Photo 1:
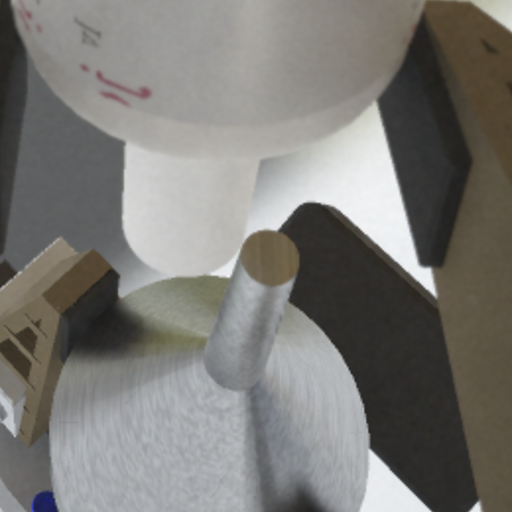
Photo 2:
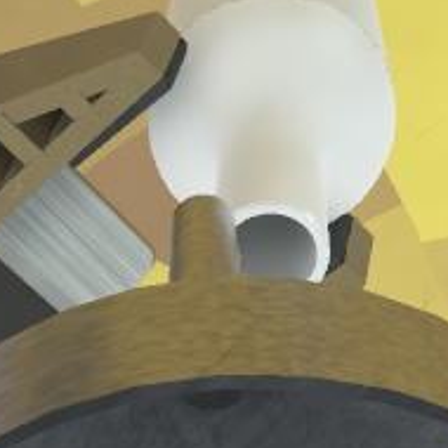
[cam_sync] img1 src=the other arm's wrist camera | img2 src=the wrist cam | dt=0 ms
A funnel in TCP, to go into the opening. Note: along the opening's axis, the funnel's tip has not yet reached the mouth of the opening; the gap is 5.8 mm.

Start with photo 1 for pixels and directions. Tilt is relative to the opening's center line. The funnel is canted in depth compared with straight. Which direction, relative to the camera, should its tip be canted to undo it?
Away from the camera

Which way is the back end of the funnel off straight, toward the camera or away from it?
Away from the camera, by 4°.

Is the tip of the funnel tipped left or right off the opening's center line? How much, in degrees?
2° right

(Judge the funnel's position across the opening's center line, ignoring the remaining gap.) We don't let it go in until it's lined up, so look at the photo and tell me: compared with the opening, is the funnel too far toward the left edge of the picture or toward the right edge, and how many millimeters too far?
Toward the right edge, 9.4 mm

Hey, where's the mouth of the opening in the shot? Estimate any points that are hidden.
[184, 222]

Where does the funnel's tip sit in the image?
[270, 257]

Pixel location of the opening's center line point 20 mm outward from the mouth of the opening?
[173, 313]

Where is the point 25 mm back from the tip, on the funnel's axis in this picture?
[239, 345]

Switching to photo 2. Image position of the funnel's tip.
[202, 223]

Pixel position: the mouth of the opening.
[269, 256]

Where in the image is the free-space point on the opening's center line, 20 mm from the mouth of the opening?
[269, 357]

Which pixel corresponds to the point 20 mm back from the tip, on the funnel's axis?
[209, 320]

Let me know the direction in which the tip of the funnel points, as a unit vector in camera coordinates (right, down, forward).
[0.03, -0.55, 0.83]

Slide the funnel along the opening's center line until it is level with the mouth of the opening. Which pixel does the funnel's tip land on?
[205, 198]

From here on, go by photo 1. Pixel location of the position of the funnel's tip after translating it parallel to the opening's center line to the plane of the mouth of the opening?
[276, 229]
